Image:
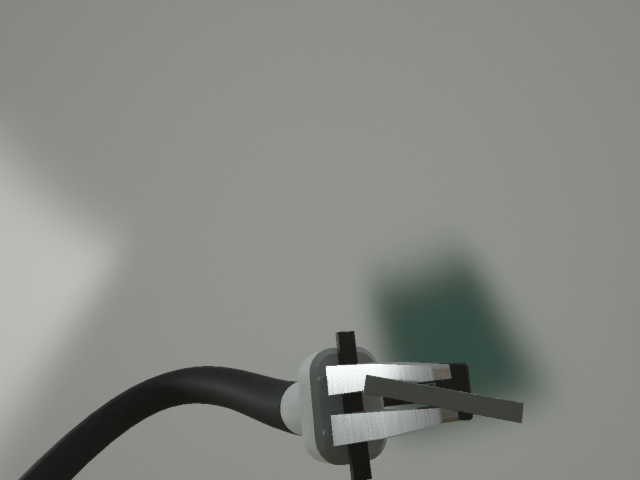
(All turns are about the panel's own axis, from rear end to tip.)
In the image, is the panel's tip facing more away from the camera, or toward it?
Toward
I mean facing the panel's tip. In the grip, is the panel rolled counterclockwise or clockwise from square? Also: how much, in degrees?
Clockwise, 16°
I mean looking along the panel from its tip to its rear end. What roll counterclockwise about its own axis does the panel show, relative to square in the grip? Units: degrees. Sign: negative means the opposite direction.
-16
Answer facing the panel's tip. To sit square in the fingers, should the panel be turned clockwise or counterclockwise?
Counterclockwise
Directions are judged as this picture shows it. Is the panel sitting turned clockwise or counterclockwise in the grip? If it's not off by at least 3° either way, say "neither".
Clockwise
